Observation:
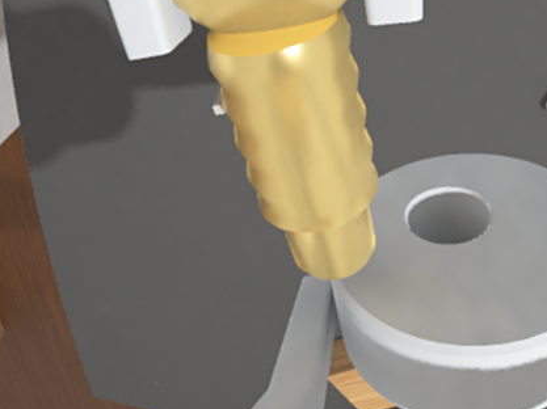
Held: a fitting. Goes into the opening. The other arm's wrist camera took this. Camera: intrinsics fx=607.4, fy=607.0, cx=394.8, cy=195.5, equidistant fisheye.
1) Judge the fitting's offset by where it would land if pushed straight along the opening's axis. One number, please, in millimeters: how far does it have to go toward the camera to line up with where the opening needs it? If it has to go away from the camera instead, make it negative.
-14.6 mm
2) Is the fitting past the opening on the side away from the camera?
No
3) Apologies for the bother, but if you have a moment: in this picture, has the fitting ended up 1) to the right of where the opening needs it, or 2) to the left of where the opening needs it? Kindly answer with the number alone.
2
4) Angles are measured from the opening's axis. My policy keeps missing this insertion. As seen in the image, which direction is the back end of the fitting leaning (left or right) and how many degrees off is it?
Left, 3 degrees
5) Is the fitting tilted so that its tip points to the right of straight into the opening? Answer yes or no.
yes
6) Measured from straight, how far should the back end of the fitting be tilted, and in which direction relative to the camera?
4°, away from the camera
